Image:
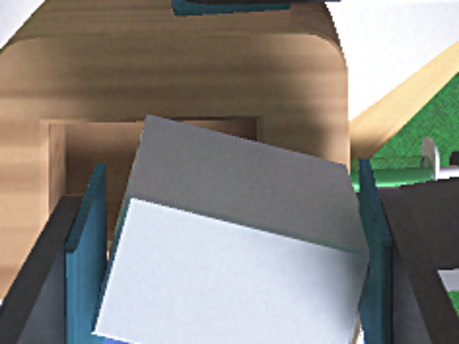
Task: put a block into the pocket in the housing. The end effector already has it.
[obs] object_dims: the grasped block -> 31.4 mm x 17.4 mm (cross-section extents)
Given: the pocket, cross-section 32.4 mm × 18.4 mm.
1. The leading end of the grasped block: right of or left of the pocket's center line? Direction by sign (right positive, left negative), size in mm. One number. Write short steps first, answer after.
Leading end at (231, 194), pocket at (152, 184)
Gap along the axis ≈ 2.6 mm
Pushed straight in, it lands at (232, 185)
Its miss has a component of 79.2 px right
Scale that way ≈ 6.45 px/mm
Offset = 79.2 / 6.45 = 12.3 mm
Answer: +12.3
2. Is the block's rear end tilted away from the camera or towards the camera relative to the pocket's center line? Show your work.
Leading end at (231, 194)
20 mm back along its center line: (233, 268)
If it were straight, that would be at (228, 273)
The difference has a component of 5.4 px towards the camera
At about 7.85 px/mm, that's 5.4 / 7.85 = 0.7 mm
Its rear end leans asin(0.7 / 20) = 2° that way, so its leading end points away from the camera
Answer: towards
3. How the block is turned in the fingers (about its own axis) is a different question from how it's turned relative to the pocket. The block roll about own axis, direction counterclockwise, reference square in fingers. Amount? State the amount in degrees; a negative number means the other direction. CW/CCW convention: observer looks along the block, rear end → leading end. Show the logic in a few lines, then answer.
Across its leading end, its midline runs from (135, 170) to (327, 218)
Square in the fingers, that would run from (131, 198) to (330, 190)
So it's rolled about 16° clockwise
Answer: -16
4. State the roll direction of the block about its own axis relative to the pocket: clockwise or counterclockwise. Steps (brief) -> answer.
Across its leading end, its midline runs from (135, 170) to (327, 218)
Matched to the pocket, that would run from (131, 198) to (330, 190)
So it's rolled about 16° clockwise
Answer: clockwise
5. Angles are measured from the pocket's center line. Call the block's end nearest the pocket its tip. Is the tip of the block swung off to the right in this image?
No.
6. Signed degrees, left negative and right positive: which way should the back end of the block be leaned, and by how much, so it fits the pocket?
-2°
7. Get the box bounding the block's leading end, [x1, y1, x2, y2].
[120, 117, 341, 271]
